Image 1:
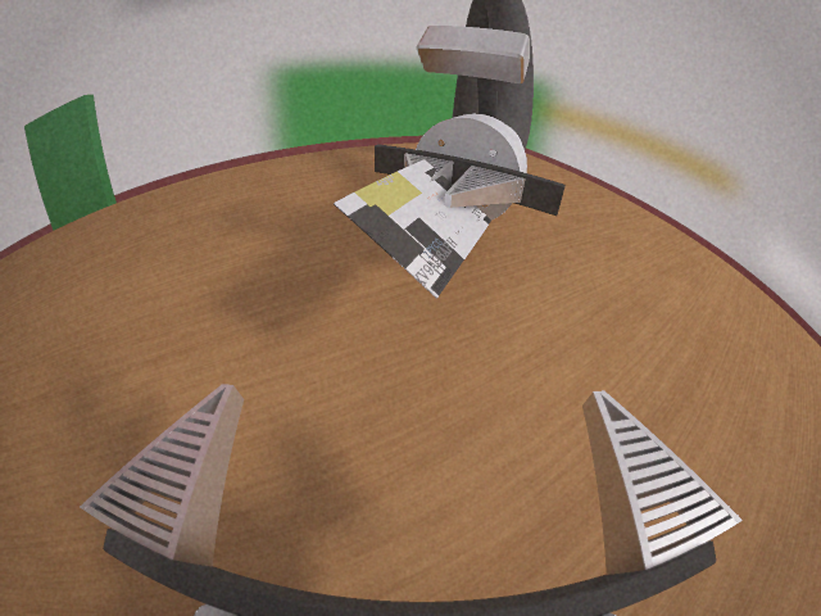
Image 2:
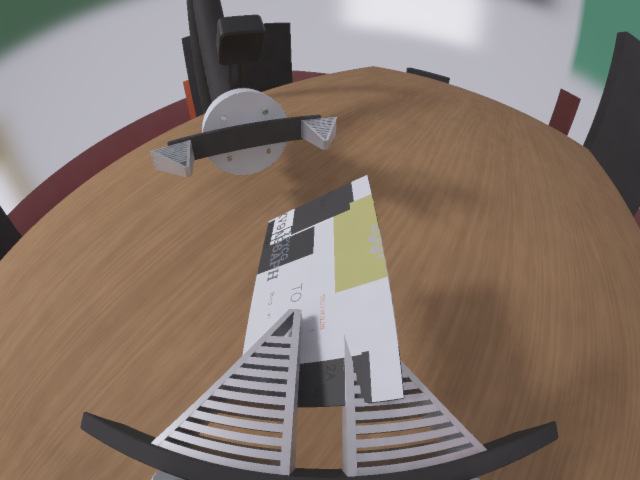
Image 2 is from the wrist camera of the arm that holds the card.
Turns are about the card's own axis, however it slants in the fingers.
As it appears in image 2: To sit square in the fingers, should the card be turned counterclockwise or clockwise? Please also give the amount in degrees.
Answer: clockwise, 31°
